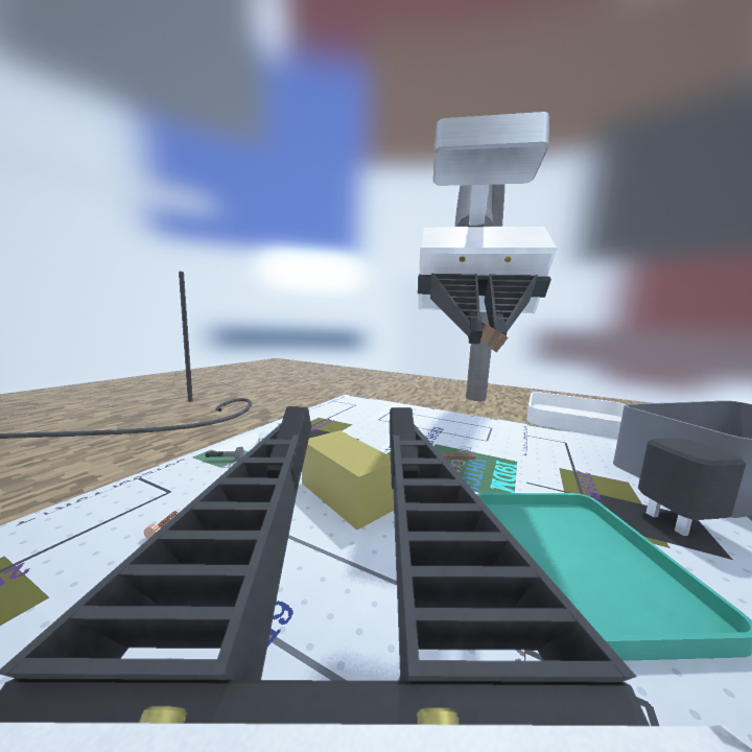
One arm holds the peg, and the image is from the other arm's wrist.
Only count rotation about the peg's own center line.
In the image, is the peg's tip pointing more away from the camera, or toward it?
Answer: Toward
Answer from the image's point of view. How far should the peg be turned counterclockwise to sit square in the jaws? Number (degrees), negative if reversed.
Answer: 31
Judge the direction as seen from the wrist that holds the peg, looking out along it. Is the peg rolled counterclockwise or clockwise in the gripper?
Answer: Counterclockwise
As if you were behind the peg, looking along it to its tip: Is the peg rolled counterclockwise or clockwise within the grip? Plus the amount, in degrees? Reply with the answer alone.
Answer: Counterclockwise, 31°
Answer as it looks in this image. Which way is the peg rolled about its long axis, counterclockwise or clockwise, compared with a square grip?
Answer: Clockwise
